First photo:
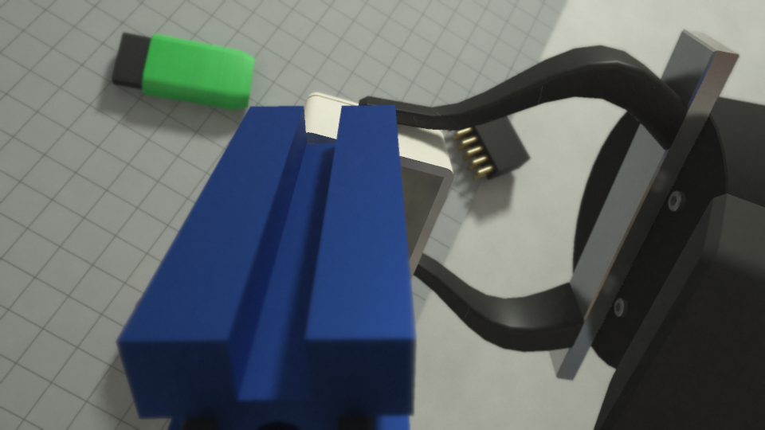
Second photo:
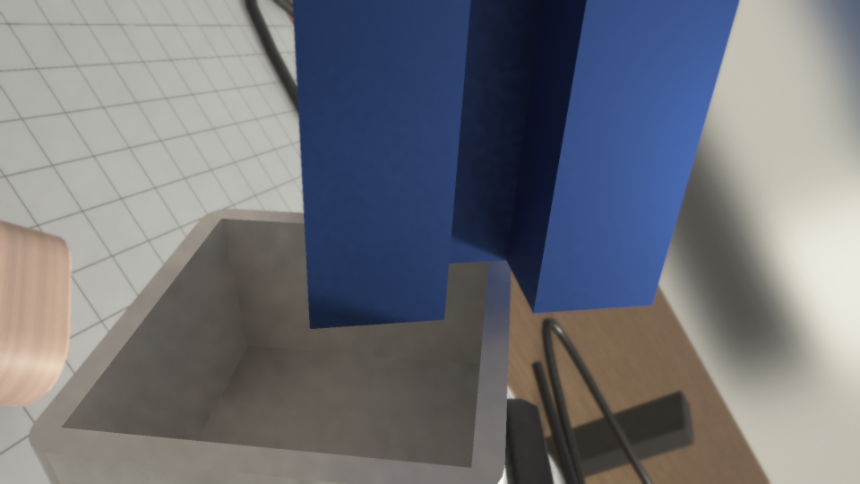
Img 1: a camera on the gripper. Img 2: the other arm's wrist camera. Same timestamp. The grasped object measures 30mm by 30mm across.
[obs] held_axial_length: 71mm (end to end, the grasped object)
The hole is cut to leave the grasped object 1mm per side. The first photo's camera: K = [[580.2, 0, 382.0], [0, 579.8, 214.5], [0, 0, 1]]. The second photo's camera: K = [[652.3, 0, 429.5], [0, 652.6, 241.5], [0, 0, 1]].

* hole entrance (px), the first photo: (358, 216)
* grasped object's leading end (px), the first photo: (326, 171)
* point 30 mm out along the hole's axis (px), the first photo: (356, 301)
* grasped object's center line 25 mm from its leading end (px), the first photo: (316, 230)
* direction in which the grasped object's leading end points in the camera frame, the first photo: [-0.01, -0.49, 0.87]
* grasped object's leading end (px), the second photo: (452, 227)
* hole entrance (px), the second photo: (316, 313)
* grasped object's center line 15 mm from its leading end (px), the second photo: (464, 87)
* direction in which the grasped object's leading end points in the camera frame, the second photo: [-0.05, 0.85, 0.52]
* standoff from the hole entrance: 3.9 mm
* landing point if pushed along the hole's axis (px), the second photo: (452, 259)
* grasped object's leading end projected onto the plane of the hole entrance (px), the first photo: (327, 163)
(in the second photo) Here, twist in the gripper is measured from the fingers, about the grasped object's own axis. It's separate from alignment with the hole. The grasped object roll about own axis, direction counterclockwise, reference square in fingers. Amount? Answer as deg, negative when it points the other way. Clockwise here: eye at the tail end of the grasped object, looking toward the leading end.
0
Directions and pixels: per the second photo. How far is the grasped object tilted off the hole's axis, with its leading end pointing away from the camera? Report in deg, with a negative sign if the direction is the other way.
-1
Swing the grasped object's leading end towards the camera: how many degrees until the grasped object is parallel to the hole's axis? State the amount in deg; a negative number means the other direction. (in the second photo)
-1
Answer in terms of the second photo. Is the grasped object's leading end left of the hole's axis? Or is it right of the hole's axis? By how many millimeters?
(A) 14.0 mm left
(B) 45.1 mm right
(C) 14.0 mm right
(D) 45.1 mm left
C
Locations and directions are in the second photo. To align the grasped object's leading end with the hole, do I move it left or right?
left
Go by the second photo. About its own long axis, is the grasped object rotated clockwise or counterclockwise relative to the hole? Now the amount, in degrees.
17 degrees counterclockwise
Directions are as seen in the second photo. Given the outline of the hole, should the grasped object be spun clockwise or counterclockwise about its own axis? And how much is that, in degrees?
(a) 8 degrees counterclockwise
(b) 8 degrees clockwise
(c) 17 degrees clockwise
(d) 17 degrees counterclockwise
c
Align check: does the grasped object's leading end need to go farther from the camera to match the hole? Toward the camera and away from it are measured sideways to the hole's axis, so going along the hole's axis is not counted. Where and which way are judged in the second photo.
no
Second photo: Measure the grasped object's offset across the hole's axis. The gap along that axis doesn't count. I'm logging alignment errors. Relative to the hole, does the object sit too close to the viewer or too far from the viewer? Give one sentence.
It sits too far from the viewer.
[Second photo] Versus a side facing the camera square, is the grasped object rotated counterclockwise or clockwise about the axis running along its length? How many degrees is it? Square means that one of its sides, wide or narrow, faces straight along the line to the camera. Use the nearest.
14 degrees counterclockwise
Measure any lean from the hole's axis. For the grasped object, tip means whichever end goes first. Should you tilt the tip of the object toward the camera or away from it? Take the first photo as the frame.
toward
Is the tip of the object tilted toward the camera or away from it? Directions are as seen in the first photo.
away
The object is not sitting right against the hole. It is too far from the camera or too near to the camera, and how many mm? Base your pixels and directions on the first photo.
Too near to the camera, by 14.0 mm.
